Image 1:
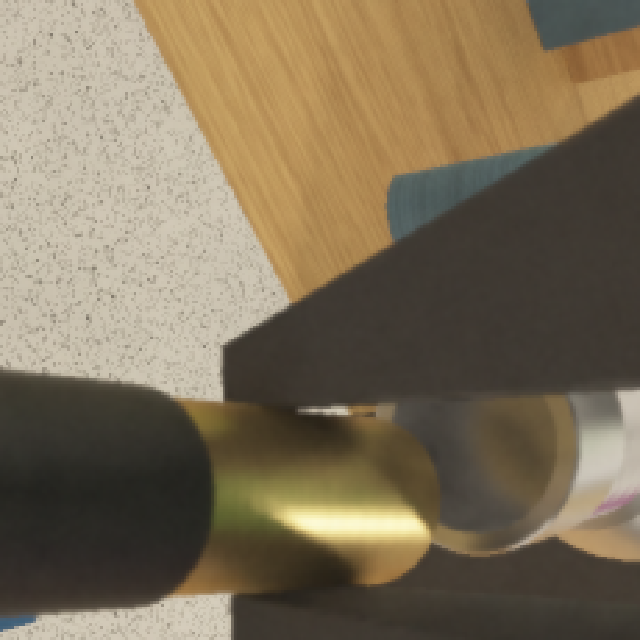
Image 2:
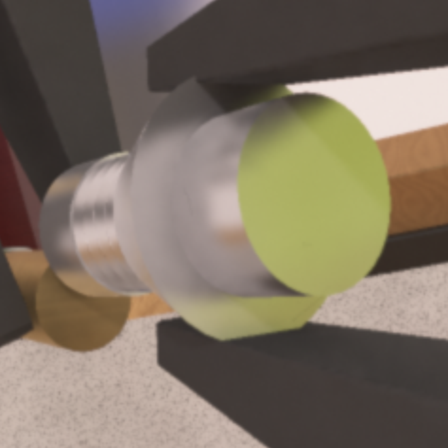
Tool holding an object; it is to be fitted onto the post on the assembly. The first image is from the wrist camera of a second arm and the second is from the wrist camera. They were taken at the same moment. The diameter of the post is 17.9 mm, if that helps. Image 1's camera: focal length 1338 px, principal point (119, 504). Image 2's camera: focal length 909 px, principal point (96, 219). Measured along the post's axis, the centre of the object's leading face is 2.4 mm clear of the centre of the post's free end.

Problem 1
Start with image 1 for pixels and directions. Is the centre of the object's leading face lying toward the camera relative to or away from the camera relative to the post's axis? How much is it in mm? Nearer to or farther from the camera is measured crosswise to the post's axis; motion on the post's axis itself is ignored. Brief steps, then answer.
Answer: Image 1: leading end at (469, 443), post at (365, 501)
Image 2: leading end at (98, 229), post at (84, 300)
Let g be the gap along the axis, d the offset away from image 1's camera, and s the offset downward in image 1
s ≈ -6.6 mm
In image 1 it looks 10.4 mm out along the axis: 0.53 g - 0.84 d - 0.04 s = 10.4
In image 2 it looks 1.1 mm out along the axis: 0.38 g + 0.48 d - 0.79 s = 1.1
Solving: g = 2.5 mm, d = -10.5 mm
=> toward, 10.5 mm

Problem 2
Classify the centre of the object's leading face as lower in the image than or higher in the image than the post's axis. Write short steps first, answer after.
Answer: Leading end at (469, 443), post at (365, 501)
Gap along the axis ≈ 2.4 mm
Pushed straight on, it lands at (458, 442)
Its miss has a component of 63.7 px up in the image
Scale that way ≈ 9.61 px/mm
Offset = 63.7 / 9.61 = 6.6 mm
=> higher

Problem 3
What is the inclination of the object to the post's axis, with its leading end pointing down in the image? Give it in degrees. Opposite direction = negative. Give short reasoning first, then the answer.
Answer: Leading end at (469, 443)
30 mm back along its center line: (592, 419)
If it were straight, that would be at (591, 454)
The difference has a component of 35.2 px up in the image
At about 8.41 px/mm, that's 35.2 / 8.41 = 4.2 mm
Its back end leans asin(4.2 / 30) = 8° that way, so its leading end points down in the image
=> 8
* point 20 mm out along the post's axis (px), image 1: (457, 503)
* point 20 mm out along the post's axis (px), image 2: (133, 305)
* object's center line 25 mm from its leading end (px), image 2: (183, 215)
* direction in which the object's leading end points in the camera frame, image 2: [-0.50, 0.09, 0.86]
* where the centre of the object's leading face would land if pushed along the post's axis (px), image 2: (93, 229)

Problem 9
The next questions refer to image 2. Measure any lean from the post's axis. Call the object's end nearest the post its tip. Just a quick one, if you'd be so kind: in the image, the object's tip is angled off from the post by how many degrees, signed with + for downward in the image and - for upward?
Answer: +3°

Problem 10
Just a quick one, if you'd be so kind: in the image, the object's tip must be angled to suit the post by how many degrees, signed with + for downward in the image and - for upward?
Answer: -3°
